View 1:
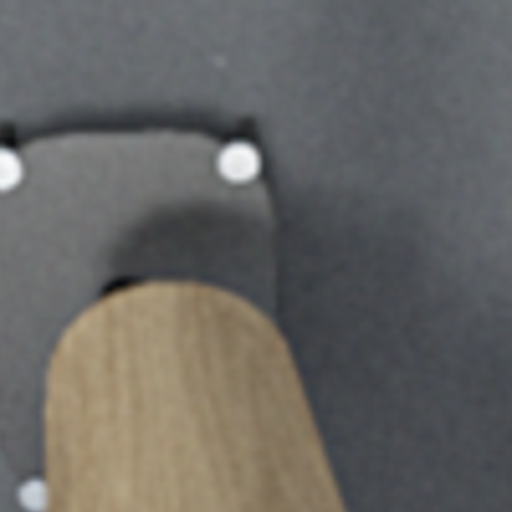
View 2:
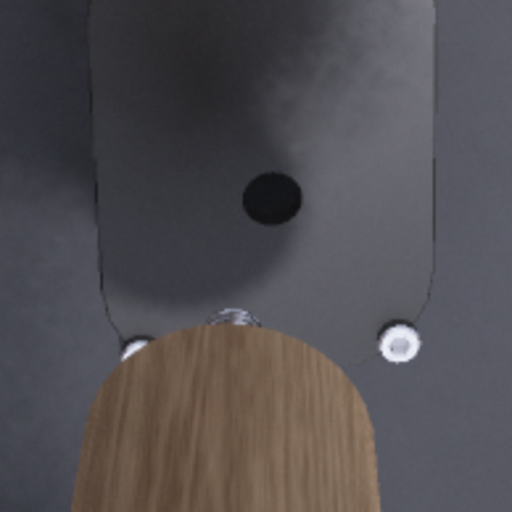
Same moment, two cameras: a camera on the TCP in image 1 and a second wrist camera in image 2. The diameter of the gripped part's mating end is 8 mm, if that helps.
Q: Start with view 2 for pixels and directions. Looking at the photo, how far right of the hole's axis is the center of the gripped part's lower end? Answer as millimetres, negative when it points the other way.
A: -7.2
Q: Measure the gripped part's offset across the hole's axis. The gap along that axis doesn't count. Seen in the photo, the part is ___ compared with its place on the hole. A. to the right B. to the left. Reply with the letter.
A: B
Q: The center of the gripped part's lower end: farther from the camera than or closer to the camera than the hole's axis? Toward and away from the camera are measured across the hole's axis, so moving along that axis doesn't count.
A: Farther
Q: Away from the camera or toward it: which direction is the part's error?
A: Away from the camera.
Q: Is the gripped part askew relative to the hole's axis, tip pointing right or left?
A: Right
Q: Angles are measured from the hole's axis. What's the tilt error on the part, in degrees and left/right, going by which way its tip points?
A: 4.5° right
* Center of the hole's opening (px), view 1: (125, 299)
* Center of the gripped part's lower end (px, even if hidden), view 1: (163, 330)
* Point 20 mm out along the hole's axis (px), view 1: (119, 352)
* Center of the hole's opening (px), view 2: (272, 199)
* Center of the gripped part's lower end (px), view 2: (233, 333)
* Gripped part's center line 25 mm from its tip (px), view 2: (227, 488)
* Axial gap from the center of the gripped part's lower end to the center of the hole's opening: 21.8 mm
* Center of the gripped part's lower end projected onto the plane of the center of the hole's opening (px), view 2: (225, 229)
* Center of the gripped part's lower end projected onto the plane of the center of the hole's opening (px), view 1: (165, 273)
